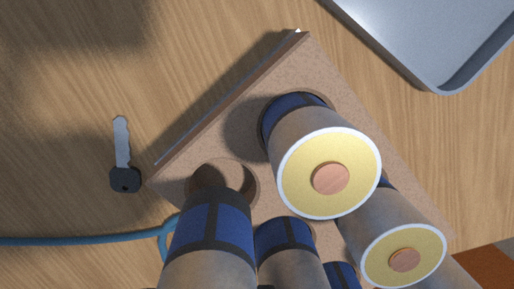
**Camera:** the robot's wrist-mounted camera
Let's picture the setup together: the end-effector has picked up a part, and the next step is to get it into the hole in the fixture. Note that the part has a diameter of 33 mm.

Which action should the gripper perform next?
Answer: Shift the part 2 mm right and 6 mm to the near side. Then push it straight in.
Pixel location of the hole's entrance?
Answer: (222, 191)
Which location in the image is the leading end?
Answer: (216, 214)
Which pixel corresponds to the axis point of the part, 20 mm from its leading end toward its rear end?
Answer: (213, 246)
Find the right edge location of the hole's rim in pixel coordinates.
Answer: (256, 193)
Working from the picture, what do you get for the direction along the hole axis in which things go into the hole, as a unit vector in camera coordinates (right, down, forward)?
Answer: [-0.07, -0.39, 0.92]
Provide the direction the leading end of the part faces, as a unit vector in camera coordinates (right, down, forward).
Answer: [-0.07, -0.39, 0.92]
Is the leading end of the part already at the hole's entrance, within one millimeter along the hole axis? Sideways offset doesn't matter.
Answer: No
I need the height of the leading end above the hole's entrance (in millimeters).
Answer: 11
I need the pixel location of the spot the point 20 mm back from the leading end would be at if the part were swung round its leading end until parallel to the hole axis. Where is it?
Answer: (213, 246)
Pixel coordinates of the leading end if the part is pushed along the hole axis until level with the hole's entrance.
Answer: (218, 201)
